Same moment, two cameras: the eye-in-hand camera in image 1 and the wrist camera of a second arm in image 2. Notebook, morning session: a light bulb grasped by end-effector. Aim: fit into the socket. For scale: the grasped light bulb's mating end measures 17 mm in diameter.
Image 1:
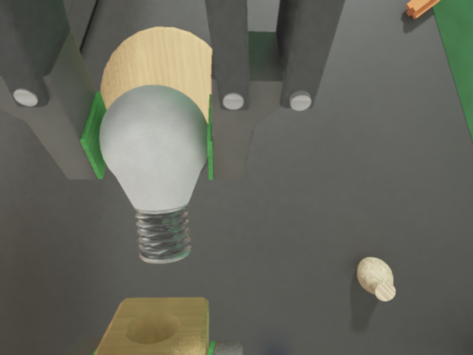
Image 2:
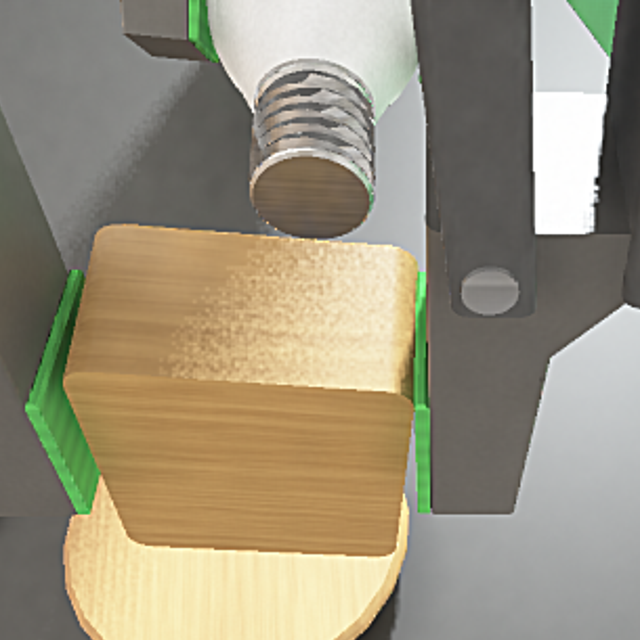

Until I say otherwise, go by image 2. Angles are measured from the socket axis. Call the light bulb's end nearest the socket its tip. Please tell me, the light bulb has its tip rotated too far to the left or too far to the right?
Too far to the right.
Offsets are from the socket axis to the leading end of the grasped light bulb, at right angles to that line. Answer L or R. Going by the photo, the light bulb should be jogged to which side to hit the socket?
L
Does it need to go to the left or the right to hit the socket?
left
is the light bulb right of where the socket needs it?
yes
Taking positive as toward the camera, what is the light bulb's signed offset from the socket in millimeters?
-2.1 mm
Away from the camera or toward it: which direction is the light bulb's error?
Away from the camera.
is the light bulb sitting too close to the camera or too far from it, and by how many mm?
too far from the camera, 2.1 mm
